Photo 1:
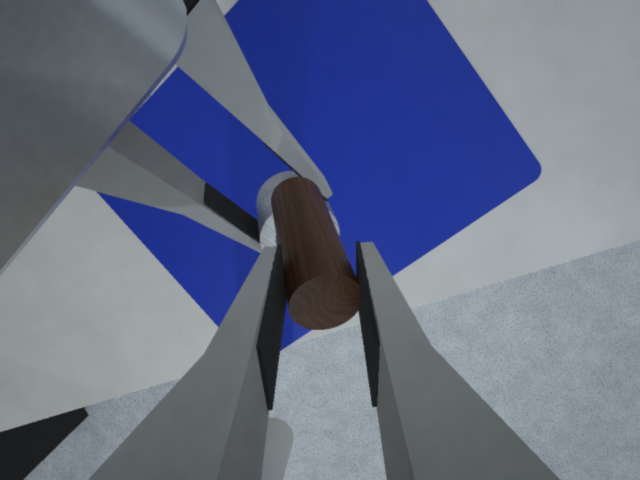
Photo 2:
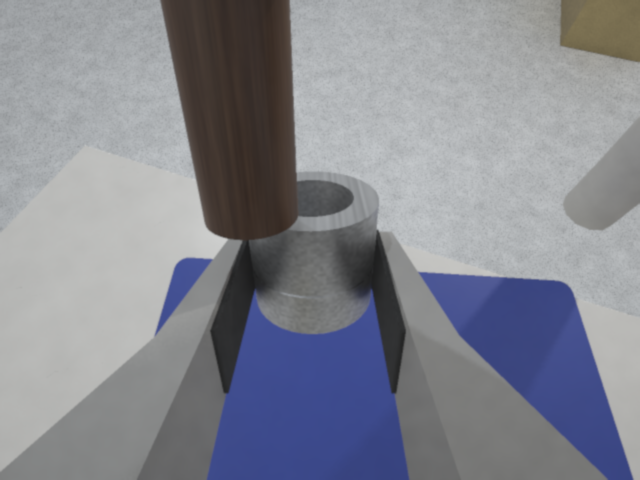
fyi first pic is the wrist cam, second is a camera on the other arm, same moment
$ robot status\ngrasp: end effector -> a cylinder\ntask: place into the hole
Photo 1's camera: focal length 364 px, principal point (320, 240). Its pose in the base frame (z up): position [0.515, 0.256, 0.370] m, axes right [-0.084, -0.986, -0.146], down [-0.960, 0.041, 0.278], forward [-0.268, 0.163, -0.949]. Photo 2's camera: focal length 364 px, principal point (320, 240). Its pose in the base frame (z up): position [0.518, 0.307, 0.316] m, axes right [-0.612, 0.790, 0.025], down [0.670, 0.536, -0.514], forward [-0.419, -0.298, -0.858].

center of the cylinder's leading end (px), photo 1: (296, 200)
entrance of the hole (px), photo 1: (300, 238)
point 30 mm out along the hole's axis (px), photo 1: (318, 304)
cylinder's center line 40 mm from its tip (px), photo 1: (323, 295)
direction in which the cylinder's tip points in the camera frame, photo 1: [-0.19, -0.56, 0.81]
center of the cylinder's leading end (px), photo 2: (252, 215)
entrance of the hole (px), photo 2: (311, 196)
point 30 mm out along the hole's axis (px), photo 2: (308, 10)
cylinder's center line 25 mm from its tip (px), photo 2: (231, 36)
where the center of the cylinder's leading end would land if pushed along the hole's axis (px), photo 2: (253, 228)
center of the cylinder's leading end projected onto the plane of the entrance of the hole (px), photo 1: (295, 196)
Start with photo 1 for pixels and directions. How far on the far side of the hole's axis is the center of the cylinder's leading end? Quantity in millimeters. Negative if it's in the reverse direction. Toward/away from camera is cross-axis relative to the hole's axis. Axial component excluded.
-15
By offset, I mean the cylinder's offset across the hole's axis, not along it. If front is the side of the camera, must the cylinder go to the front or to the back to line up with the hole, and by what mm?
To the back, 15 mm.
